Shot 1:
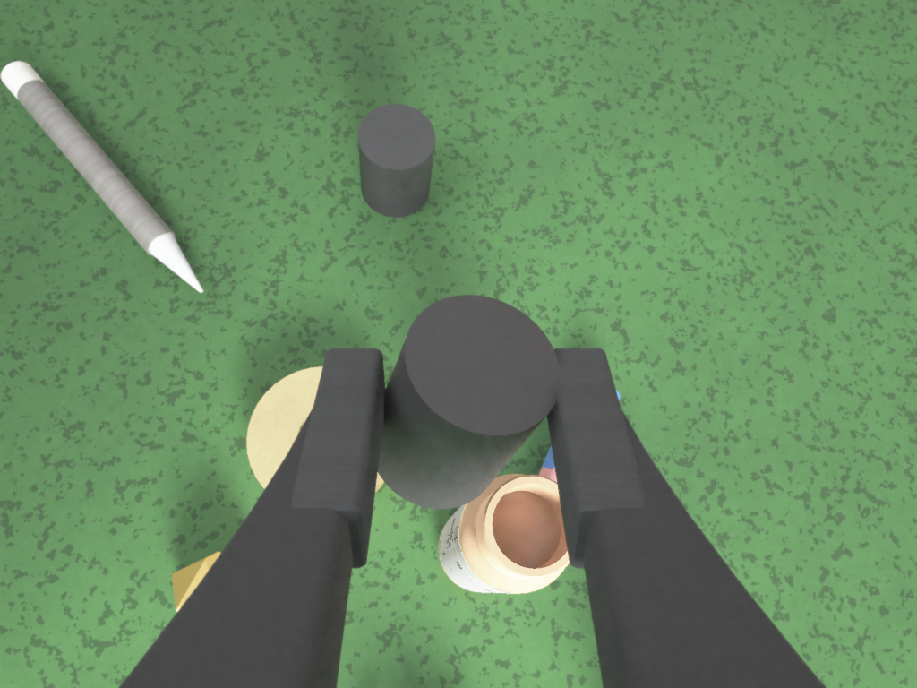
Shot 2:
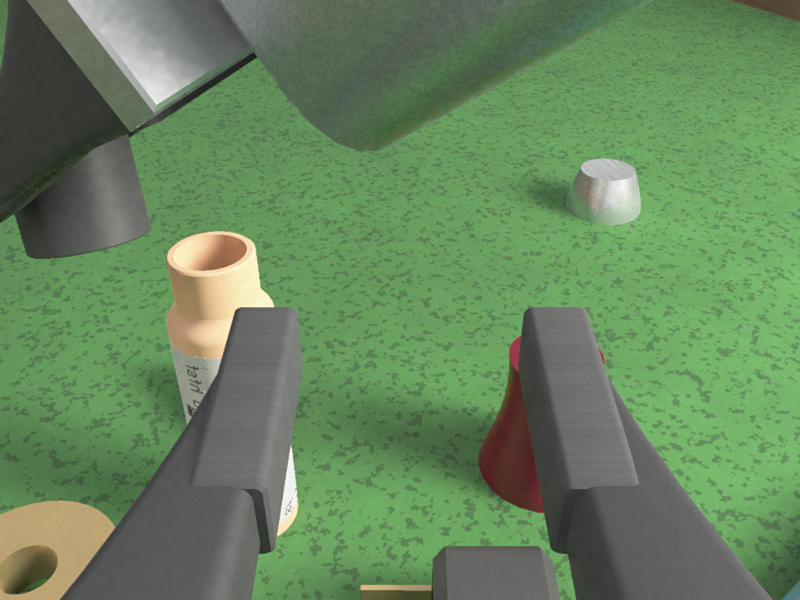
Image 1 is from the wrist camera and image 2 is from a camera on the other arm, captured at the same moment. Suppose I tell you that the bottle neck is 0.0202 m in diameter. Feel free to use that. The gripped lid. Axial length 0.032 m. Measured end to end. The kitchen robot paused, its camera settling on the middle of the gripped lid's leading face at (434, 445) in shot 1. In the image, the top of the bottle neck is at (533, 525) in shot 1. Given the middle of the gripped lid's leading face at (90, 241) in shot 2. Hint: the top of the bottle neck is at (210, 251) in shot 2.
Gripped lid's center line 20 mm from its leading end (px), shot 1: (463, 396)
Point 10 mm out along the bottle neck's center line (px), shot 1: (543, 520)
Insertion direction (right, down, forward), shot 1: [-0.09, 0.33, 0.94]
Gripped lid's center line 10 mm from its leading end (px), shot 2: (77, 194)
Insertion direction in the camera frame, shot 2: [0.01, 0.83, 0.55]
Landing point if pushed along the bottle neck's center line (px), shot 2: (101, 281)
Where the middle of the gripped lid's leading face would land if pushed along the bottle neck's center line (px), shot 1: (431, 454)

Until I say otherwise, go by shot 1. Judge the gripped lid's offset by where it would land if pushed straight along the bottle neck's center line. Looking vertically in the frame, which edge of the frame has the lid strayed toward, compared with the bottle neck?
The top edge

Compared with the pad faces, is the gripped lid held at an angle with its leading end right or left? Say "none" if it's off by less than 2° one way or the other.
Left

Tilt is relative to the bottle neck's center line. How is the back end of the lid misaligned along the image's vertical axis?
Tilted up

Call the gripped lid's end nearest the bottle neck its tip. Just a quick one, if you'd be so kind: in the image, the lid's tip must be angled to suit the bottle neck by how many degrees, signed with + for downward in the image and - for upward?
-14°

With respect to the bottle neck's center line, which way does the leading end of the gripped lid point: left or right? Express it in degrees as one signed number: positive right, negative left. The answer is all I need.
-10

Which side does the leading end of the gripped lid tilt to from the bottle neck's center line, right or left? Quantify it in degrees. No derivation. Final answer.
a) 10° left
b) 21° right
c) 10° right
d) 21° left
a

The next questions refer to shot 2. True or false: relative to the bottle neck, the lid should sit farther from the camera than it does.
True
